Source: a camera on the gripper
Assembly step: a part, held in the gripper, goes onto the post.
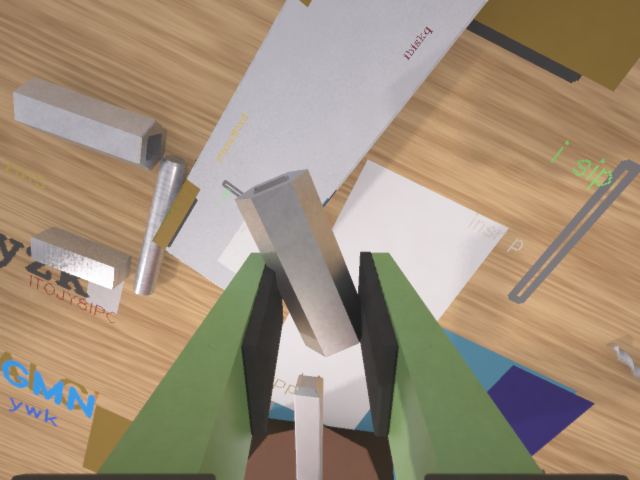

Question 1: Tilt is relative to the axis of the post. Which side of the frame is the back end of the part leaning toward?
Left

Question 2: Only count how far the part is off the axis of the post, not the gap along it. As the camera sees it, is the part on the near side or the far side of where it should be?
the near side

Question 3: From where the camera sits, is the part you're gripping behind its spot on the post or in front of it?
In front

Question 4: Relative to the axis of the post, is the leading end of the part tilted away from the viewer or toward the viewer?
Toward

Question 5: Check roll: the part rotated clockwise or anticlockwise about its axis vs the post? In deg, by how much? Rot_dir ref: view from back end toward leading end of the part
Anticlockwise, 17.1°

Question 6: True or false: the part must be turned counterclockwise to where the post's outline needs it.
False

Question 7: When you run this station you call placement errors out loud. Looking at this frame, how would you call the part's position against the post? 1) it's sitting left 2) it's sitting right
2

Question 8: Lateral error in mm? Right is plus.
6 mm
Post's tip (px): (308, 381)
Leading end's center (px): (337, 333)
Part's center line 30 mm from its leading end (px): (280, 205)
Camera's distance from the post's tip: 9.3 cm
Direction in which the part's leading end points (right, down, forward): [0.36, 0.87, 0.34]
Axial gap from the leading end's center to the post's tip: 1.8 cm
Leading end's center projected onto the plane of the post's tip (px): (335, 395)
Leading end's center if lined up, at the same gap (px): (308, 321)
